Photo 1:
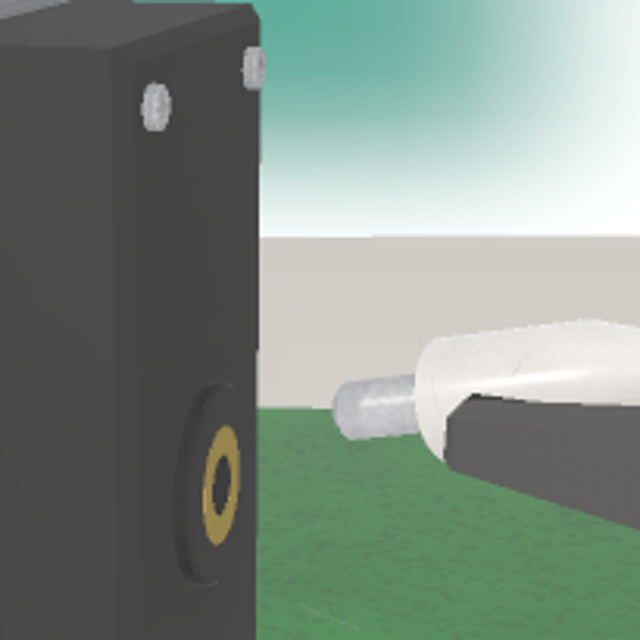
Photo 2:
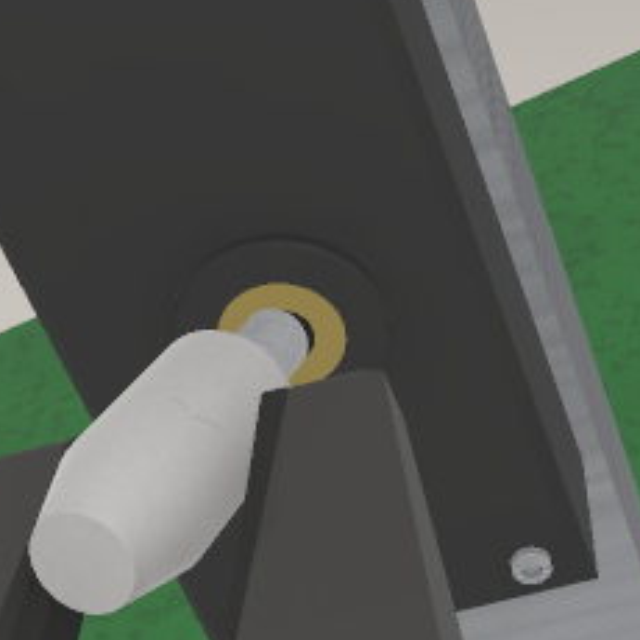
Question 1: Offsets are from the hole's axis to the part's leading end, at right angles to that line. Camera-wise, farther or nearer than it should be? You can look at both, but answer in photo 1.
Farther
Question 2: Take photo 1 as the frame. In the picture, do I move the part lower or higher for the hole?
Move it lower in the picture.
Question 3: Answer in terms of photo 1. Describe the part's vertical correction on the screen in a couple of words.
Move it down
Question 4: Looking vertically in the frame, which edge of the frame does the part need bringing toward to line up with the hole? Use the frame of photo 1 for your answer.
The bottom edge
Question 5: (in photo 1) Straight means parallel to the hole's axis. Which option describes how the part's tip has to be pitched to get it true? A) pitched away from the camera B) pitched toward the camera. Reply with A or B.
B
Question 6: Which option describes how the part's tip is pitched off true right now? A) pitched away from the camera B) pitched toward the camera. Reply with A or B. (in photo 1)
A
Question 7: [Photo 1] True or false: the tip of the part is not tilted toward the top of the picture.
True
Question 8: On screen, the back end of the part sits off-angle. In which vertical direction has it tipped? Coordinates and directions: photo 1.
Up
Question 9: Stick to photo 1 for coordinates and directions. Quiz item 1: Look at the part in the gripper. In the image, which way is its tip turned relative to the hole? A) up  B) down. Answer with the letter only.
B
